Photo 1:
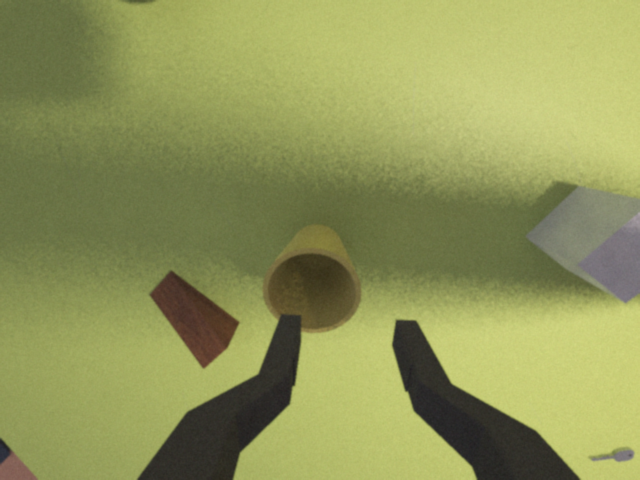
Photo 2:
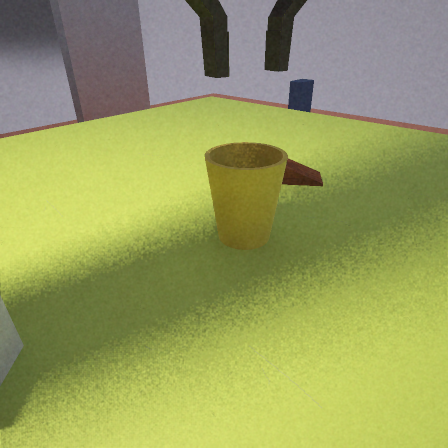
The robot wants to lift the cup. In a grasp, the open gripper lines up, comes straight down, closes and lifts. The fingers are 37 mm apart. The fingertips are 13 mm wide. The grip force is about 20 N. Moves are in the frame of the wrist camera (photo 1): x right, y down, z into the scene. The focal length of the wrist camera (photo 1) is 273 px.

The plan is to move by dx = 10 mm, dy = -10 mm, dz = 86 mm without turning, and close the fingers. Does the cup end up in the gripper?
Yes.
